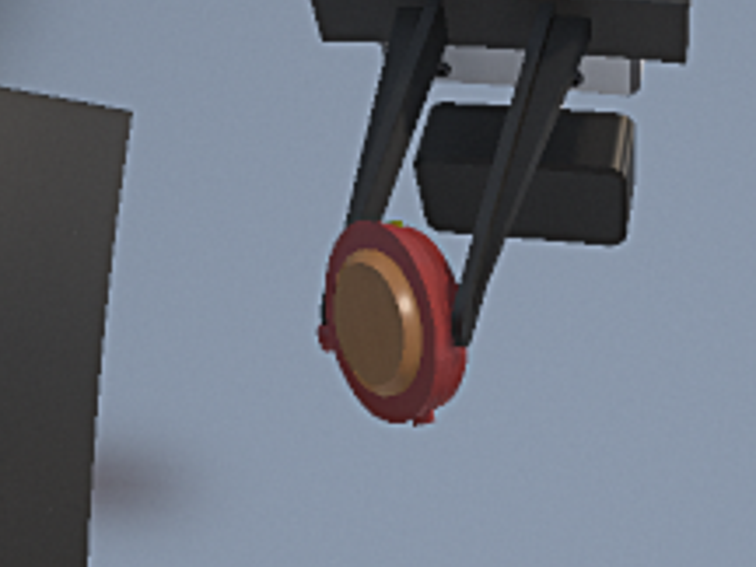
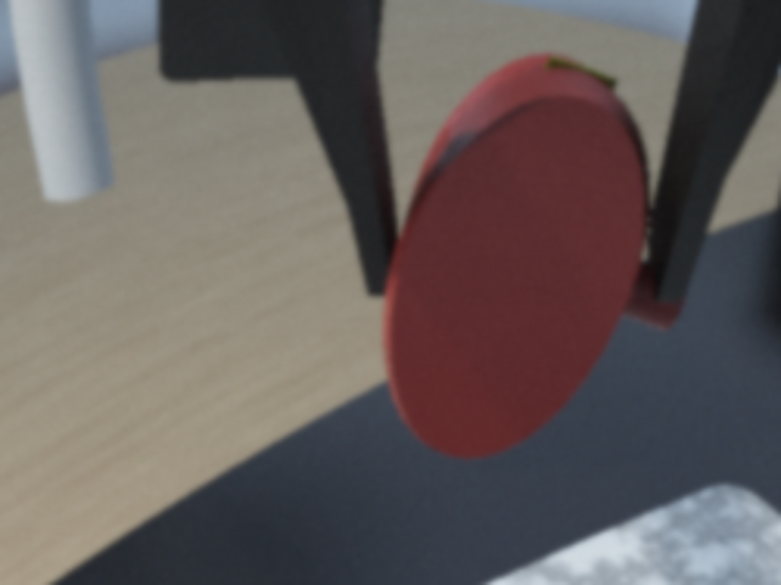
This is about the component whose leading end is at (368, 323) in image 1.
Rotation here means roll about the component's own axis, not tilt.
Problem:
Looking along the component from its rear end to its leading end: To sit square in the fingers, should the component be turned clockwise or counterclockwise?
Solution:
counterclockwise
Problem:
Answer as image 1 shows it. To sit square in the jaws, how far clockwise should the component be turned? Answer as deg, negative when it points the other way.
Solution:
18
